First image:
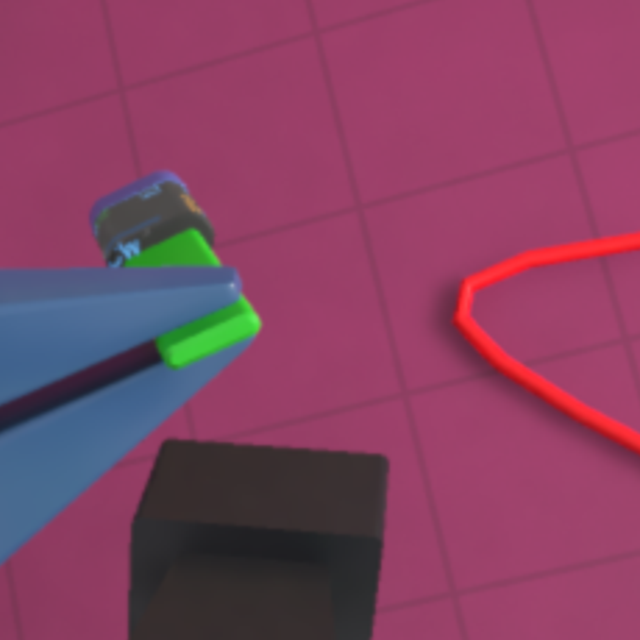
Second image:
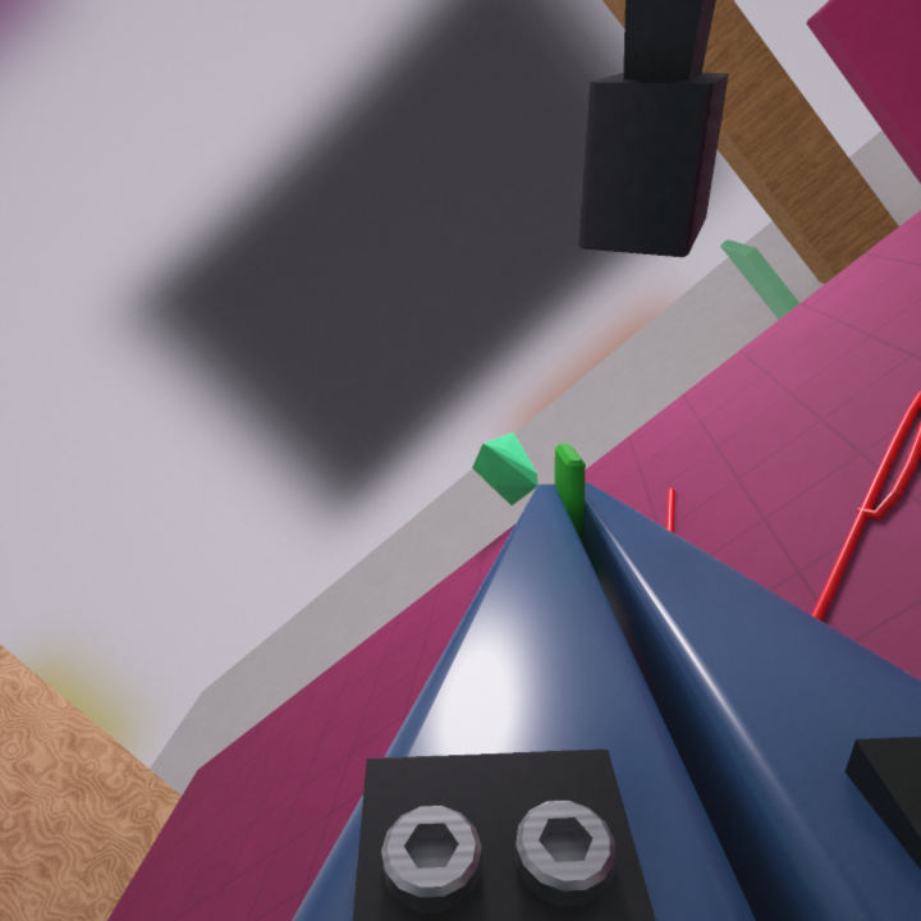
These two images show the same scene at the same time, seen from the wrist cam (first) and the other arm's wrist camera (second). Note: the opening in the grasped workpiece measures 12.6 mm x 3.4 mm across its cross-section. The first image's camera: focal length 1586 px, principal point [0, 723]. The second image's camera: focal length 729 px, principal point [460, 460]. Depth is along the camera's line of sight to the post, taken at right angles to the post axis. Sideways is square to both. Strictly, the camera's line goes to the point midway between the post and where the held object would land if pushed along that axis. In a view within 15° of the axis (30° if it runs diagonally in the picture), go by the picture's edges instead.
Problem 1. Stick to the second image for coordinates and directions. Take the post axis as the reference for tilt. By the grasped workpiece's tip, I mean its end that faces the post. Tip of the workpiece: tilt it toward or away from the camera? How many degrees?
Toward, 15°
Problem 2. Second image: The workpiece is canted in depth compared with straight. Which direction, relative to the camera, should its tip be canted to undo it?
Toward the camera
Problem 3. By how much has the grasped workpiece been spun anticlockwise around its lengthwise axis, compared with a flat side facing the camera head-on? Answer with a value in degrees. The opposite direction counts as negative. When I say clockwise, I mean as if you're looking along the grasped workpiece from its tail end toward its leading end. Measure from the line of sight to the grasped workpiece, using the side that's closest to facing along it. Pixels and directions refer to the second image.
-8
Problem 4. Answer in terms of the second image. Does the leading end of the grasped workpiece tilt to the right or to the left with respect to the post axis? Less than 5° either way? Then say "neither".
neither
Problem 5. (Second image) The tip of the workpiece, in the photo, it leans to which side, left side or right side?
left
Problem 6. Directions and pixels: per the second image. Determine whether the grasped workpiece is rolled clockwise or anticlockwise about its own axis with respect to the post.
Clockwise
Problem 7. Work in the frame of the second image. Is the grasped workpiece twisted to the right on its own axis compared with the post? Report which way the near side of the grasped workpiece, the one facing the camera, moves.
No
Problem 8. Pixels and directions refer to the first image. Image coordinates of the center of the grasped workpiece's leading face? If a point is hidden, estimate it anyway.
[269, 507]
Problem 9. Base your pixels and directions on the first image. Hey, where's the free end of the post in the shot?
[212, 342]
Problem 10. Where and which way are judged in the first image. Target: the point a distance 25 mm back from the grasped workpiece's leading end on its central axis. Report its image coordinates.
[244, 624]
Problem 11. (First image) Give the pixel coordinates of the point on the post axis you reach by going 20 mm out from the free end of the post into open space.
[237, 388]
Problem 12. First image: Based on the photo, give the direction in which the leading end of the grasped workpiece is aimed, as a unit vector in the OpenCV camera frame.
[0.23, -0.54, 0.81]
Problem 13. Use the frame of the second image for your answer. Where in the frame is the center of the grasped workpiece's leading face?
[646, 232]
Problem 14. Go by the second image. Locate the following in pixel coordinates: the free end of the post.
[569, 451]
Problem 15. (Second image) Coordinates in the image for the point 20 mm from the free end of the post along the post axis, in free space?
[573, 317]
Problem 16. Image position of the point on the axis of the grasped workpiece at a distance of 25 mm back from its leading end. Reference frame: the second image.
[670, 22]
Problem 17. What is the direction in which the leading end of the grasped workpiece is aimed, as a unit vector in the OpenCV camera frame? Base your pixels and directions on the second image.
[0.01, 0.86, 0.51]
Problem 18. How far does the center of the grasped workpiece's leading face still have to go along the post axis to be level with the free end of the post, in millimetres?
31.6 mm
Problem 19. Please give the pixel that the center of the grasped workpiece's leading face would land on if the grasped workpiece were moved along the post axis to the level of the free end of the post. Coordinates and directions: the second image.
[635, 452]
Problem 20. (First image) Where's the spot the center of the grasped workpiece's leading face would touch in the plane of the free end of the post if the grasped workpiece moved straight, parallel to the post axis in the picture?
[225, 420]
